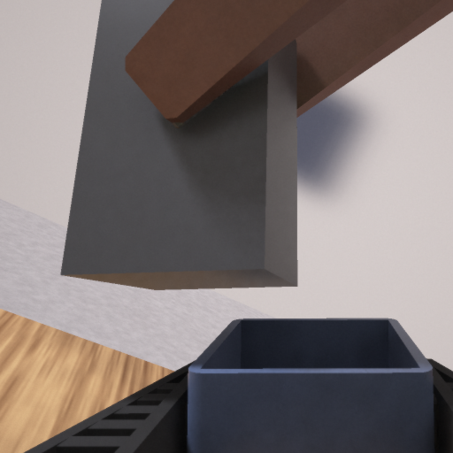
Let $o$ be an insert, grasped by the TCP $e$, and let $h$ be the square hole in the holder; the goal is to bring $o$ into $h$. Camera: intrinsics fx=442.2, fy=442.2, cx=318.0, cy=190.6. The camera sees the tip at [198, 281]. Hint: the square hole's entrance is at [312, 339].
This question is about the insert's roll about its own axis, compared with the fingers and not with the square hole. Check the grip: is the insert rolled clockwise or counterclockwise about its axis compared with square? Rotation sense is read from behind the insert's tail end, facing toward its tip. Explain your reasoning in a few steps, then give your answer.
Across its tip, its midline runs from [116, 284] to [284, 279]
Square in the fingers, that would run from [112, 283] to [285, 280]
So it's rolled about 5° clockwise
So: Clockwise
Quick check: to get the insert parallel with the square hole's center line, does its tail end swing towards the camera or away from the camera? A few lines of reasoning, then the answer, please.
If it were straight, the insert would be seen about 83° from end-on
It's seen about 95° from end-on
Its tail end leans 95 - 83 = 12° away from the camera, so its tip points towards the camera
So: Towards
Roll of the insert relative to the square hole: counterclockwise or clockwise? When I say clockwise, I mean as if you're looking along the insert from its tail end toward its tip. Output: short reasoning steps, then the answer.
Across its tip, its midline runs from [116, 284] to [284, 279]
Matched to the square hole, that would run from [112, 283] to [285, 280]
So it's rolled about 5° clockwise
So: Clockwise
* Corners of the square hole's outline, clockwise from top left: [241, 320], [388, 319], [420, 368], [200, 368]
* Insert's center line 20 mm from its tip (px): [203, 197]
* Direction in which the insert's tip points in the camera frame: [0.02, 0.96, -0.29]
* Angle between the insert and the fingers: 52°
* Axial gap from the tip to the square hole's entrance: 13.0 mm
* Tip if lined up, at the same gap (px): [312, 280]
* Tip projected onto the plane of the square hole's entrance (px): [198, 340]
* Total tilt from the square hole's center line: 13°
